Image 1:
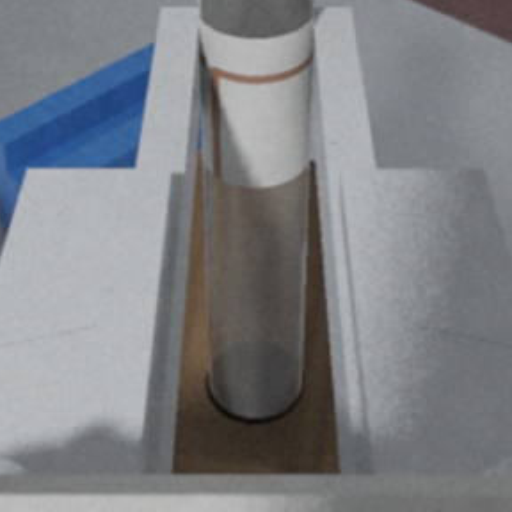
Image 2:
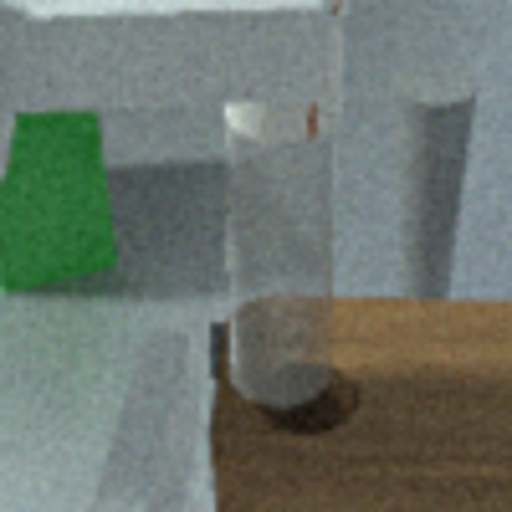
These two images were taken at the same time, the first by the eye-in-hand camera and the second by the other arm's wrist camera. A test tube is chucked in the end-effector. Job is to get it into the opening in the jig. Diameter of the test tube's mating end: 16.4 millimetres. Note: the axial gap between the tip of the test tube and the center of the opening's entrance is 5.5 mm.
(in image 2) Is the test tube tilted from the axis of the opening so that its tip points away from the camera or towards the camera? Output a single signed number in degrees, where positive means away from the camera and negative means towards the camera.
-0.2

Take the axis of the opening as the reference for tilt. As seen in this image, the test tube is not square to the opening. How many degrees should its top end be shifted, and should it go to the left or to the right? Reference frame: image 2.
2.0 degrees, to the left

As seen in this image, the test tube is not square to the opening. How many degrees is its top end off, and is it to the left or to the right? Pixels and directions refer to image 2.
2.0 degrees, to the right

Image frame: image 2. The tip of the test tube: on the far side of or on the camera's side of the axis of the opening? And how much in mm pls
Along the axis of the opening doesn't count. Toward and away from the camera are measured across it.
0.5 mm to the camera's side

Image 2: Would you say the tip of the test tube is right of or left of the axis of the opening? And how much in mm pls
4.4 mm left
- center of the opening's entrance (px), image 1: (254, 381)
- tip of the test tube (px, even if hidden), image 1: (256, 382)
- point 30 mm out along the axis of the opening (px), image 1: (254, 264)
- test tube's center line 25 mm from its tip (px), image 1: (256, 278)
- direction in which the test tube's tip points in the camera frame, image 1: [0.00, 0.88, 0.48]
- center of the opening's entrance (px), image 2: (307, 397)
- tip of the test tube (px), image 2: (280, 377)
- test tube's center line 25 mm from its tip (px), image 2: (281, 258)
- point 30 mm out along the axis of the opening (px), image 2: (303, 258)
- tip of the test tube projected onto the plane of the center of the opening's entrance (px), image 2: (281, 400)
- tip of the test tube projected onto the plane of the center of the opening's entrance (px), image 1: (255, 402)

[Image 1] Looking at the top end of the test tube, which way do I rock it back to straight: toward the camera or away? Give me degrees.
Toward the camera, 2.0°

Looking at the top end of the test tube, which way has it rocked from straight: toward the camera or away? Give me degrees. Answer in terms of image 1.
Away from the camera, 2.0°

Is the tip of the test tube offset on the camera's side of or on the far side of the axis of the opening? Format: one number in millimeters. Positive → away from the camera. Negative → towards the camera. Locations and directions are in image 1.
-4.4
